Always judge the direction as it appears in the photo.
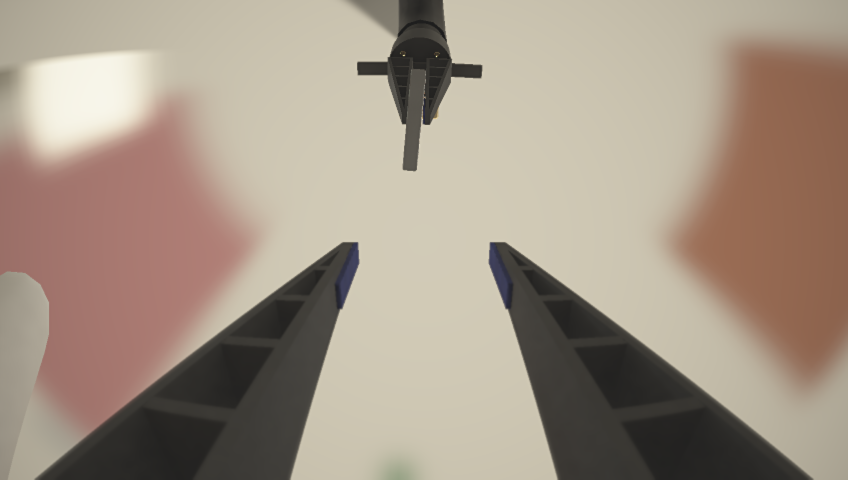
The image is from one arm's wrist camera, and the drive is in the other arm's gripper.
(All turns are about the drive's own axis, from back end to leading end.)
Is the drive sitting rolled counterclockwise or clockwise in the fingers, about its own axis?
Clockwise
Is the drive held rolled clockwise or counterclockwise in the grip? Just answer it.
Clockwise
